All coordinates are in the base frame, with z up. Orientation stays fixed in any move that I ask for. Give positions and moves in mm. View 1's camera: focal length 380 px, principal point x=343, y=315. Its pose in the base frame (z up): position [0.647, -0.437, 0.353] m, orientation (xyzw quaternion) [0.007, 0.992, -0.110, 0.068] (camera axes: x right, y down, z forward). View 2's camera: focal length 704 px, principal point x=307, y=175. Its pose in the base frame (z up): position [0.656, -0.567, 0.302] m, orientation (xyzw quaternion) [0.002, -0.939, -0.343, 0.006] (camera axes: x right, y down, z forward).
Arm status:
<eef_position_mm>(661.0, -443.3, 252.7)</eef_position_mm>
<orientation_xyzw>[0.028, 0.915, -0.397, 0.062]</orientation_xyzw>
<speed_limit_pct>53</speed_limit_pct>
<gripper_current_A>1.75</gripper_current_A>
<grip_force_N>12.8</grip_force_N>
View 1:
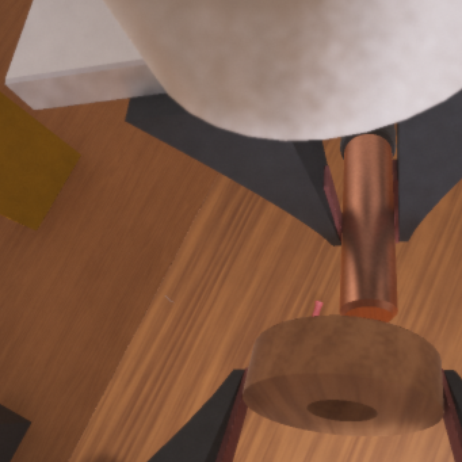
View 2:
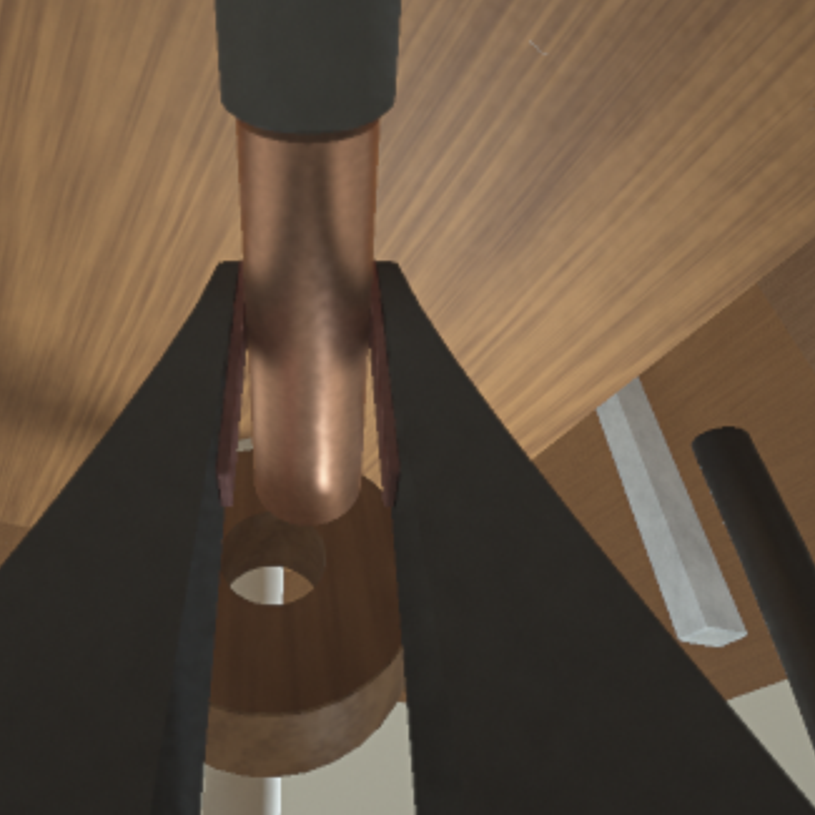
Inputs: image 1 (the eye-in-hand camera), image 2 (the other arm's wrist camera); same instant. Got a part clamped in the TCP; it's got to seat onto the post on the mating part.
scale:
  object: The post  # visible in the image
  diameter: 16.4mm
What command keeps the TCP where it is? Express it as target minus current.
(0.0, 0.0, 0.0)
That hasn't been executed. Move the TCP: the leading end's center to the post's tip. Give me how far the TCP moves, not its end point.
(-5.5, -13.0, -5.3)
